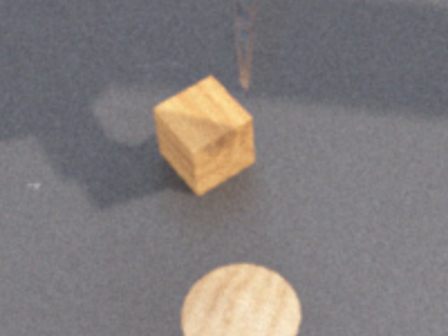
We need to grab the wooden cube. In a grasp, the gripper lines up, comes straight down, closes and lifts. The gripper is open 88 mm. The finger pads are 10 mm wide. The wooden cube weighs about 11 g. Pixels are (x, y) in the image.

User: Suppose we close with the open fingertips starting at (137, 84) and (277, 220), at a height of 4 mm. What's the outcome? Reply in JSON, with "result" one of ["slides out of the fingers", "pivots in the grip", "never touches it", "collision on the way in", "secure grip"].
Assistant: {"result": "secure grip"}
